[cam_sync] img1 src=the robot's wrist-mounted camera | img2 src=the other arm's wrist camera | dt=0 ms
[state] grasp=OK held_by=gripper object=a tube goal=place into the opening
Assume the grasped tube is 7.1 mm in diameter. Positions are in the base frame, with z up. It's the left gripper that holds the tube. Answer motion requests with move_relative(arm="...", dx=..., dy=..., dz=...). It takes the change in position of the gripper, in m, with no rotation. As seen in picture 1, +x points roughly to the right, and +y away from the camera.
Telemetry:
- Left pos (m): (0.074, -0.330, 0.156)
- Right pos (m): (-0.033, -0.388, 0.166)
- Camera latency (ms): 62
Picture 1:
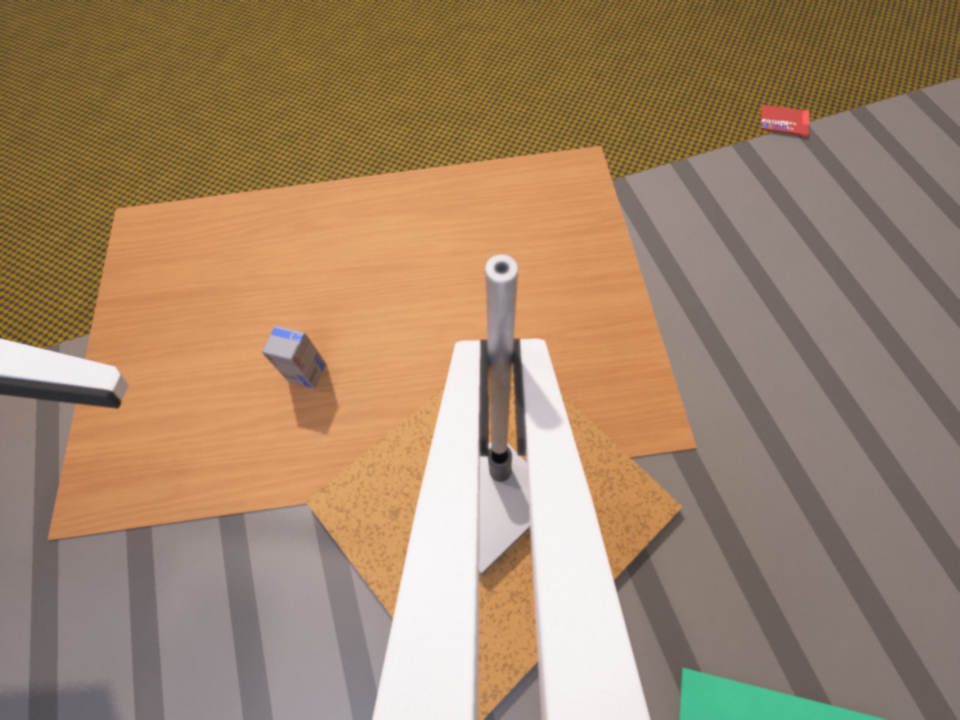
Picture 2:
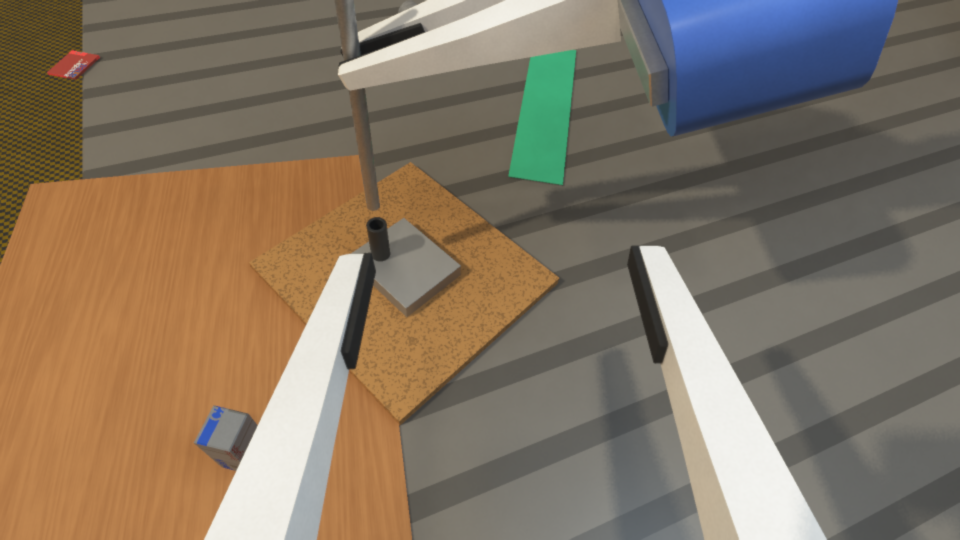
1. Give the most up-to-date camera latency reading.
62 ms

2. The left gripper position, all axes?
(0.074, -0.330, 0.156)

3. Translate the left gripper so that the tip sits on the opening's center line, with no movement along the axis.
move_relative(arm="left", dx=0.000, dy=0.000, dz=0.000)

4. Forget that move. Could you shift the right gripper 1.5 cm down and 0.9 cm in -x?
move_relative(arm="right", dx=-0.009, dy=0.000, dz=-0.015)
